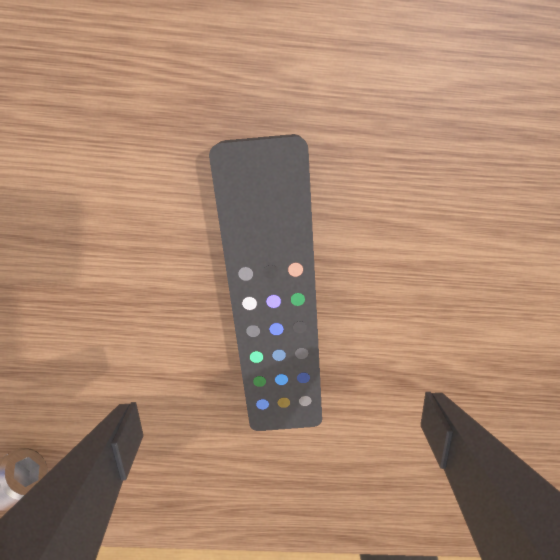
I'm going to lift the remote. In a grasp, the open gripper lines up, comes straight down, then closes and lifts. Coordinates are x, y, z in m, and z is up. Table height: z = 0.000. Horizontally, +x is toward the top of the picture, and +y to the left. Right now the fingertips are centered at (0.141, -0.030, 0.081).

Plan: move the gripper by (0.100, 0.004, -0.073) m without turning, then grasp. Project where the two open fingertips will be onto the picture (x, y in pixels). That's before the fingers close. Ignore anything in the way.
(151, 112) and (387, 105)

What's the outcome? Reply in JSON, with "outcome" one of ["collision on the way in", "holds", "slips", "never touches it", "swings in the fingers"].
{"outcome": "never touches it"}

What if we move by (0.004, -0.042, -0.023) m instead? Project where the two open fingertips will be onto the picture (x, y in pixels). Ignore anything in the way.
(260, 369) and (506, 361)

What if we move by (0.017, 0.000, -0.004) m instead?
(136, 373) and (425, 363)

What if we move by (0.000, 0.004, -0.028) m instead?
(150, 370) and (389, 362)

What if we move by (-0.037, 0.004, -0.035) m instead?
(165, 425) and (375, 417)

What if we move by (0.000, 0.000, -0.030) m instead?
(162, 366) and (397, 358)

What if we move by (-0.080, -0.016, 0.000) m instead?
(204, 558) and (432, 549)

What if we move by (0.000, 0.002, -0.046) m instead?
(166, 346) and (382, 339)
